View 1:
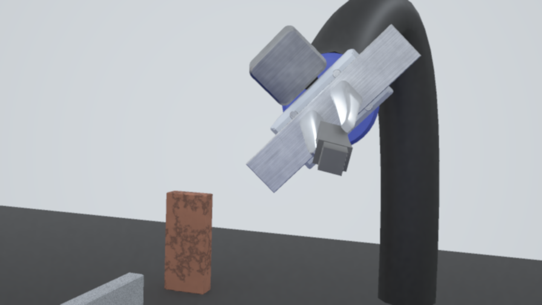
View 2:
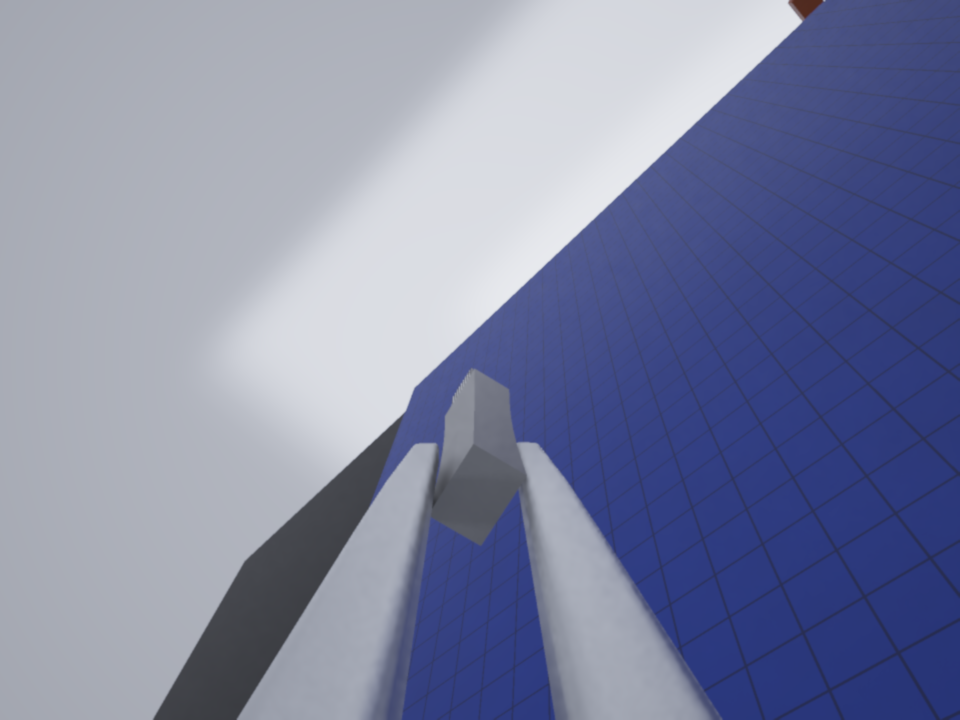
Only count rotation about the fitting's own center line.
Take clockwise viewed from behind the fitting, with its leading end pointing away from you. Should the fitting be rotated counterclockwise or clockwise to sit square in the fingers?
Counterclockwise
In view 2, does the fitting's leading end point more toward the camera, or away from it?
Away
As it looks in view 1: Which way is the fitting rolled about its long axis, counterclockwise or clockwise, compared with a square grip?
Counterclockwise
